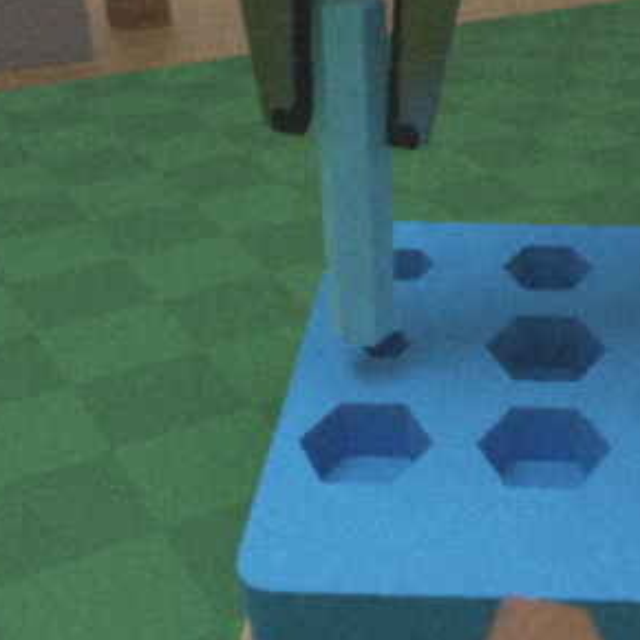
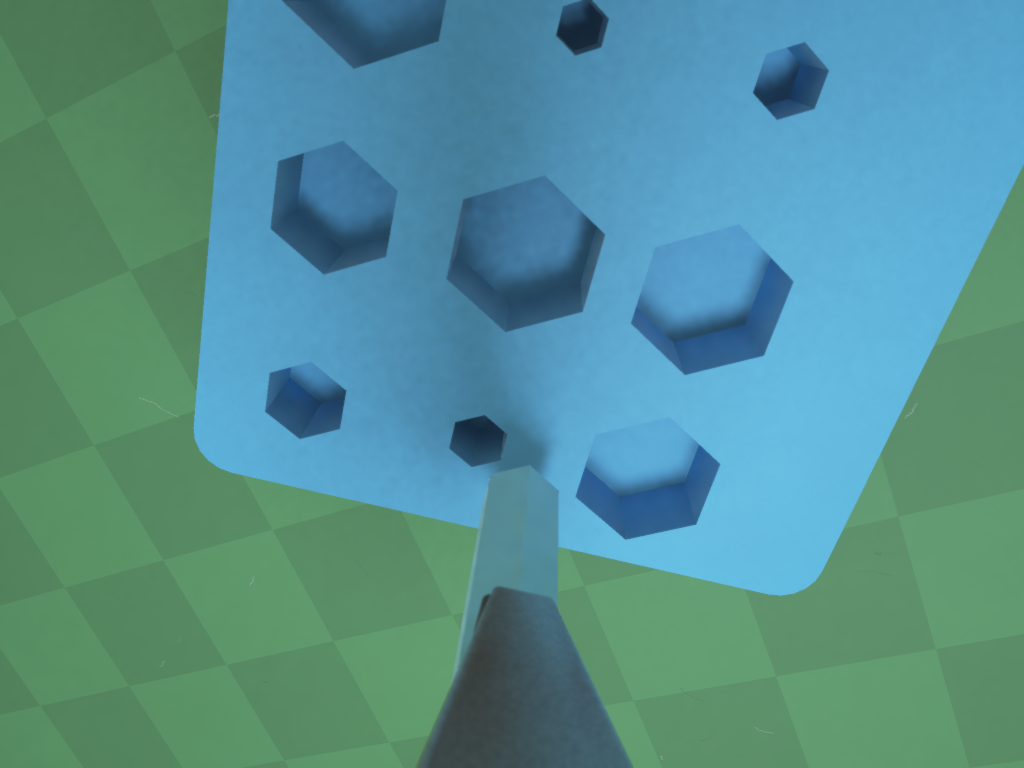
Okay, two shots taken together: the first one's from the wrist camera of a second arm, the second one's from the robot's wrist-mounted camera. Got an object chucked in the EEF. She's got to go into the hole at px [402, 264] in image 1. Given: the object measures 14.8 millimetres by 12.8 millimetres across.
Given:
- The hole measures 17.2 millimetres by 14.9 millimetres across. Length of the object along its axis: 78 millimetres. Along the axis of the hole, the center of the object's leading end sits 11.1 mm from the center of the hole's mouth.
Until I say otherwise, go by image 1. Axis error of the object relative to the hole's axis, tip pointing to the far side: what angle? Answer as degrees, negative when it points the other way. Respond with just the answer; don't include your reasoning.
-1
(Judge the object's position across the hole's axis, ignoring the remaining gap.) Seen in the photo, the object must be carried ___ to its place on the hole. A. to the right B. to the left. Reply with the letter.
A
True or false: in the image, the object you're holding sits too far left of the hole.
True
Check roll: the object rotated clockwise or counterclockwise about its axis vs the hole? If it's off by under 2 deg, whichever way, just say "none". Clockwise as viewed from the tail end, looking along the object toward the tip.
none
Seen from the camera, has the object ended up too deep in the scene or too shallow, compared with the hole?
Too shallow
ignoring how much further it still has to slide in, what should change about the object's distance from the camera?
make it farther
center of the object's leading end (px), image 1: (362, 331)
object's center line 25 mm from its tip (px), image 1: (358, 236)
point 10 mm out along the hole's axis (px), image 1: (400, 231)
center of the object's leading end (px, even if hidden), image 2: (520, 496)
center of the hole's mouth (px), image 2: (305, 401)
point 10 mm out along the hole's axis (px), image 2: (290, 425)
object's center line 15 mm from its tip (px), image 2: (516, 541)
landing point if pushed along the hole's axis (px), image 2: (522, 466)
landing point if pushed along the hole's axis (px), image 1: (366, 369)
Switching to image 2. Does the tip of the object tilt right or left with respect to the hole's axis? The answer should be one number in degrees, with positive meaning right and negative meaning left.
+1
